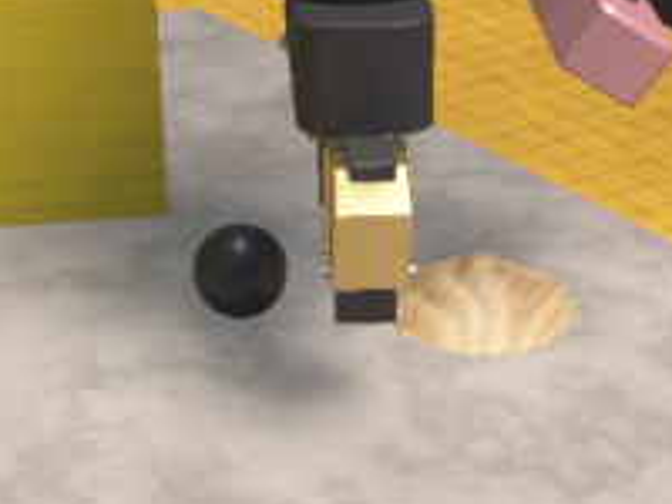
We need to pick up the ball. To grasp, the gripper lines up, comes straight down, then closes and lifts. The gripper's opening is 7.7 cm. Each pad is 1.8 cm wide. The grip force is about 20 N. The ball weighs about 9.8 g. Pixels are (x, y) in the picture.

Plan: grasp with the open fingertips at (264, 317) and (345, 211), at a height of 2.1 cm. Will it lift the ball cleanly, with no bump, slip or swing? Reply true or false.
false
